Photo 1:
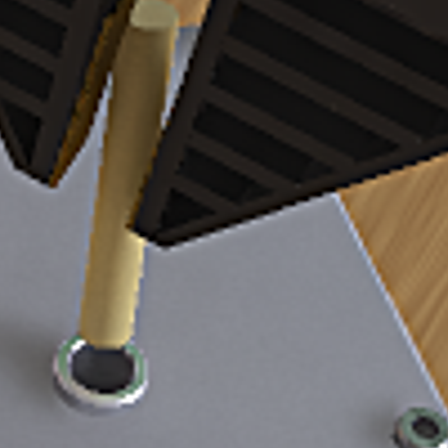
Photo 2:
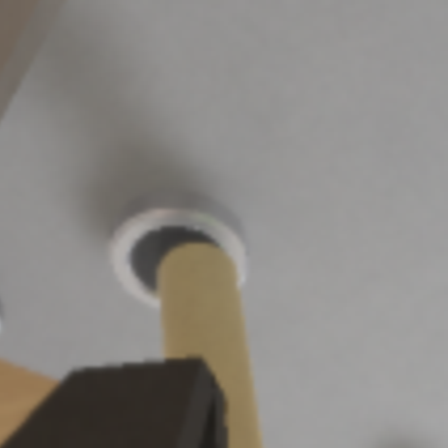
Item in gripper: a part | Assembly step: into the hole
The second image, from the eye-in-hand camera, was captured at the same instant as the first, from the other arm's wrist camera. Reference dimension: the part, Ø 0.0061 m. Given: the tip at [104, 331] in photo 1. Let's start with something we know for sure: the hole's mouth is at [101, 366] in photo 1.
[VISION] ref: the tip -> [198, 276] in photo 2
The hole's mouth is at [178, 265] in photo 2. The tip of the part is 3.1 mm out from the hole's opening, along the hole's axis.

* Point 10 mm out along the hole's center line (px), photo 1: [117, 308]
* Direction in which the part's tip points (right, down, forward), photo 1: [-0.06, 0.75, 0.66]
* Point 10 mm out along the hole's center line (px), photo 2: [173, 359]
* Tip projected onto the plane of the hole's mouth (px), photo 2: [199, 248]
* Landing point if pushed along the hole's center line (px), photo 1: [99, 348]
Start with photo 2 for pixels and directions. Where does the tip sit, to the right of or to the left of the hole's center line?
Right
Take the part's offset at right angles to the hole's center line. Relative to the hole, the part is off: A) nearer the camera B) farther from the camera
A
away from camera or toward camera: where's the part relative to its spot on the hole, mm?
toward camera, 2.0 mm
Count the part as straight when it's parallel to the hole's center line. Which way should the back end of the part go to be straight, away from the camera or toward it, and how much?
Away from the camera, 10 degrees.
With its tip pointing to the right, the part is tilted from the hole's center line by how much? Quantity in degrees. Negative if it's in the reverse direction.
-5
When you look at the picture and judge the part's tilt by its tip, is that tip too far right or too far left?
The tip is too far left.
